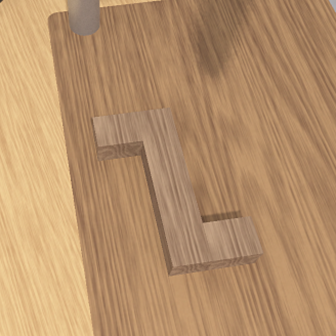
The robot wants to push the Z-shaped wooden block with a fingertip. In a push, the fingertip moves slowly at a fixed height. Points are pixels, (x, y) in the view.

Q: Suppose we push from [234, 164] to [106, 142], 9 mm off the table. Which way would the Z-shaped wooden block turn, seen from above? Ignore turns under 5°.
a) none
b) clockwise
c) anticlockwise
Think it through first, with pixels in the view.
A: In the view, it goes mostly left.
The center of mass is at [169, 186].
The push's line passes above the center of mass.
Pushing left, above the center of mass, turns it counterclockwise.
Answer: c
